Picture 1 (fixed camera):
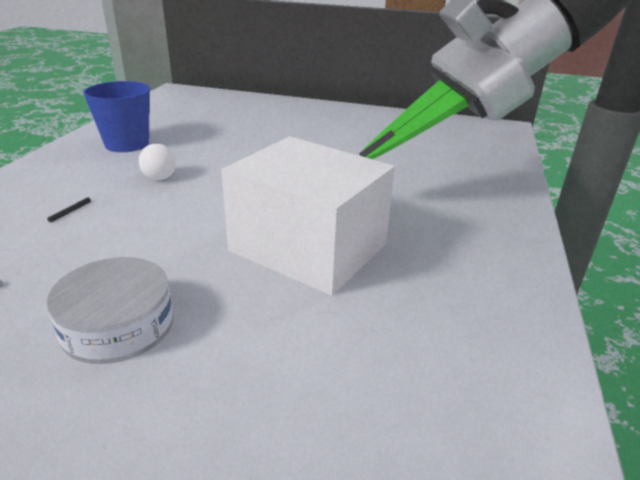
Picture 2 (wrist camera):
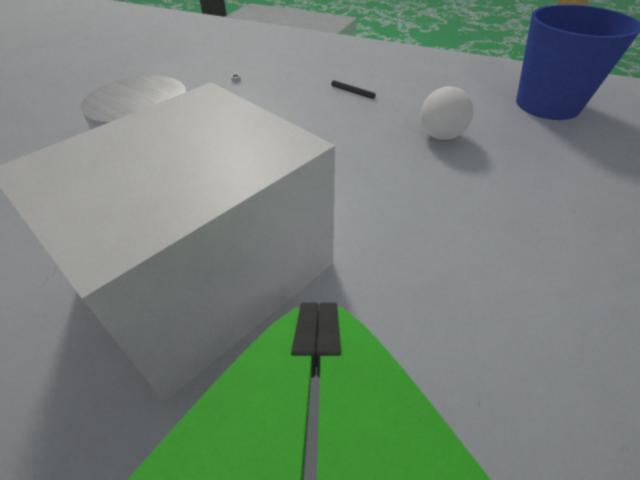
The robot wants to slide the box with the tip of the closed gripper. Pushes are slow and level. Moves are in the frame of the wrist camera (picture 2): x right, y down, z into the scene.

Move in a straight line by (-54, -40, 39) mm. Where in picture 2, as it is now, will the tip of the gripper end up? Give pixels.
(206, 213)

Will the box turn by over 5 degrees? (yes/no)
no
